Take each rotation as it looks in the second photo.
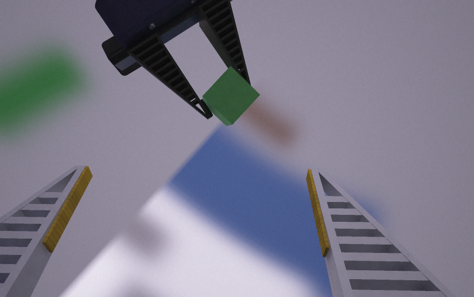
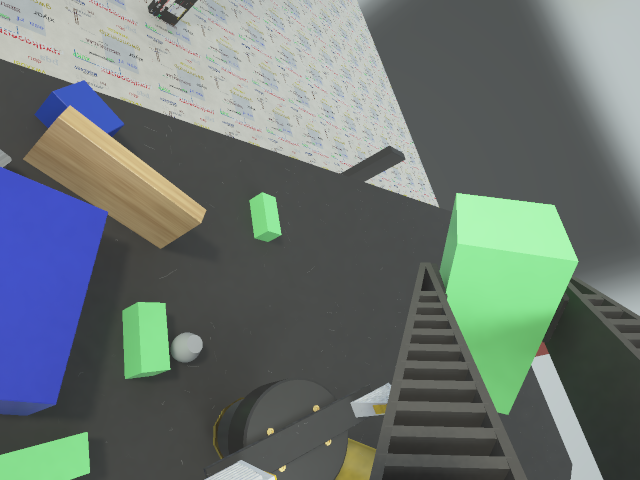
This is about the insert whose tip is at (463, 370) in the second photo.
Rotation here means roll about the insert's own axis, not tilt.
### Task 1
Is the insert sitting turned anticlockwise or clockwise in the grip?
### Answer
Clockwise

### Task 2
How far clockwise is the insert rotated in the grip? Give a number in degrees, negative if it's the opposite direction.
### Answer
+14
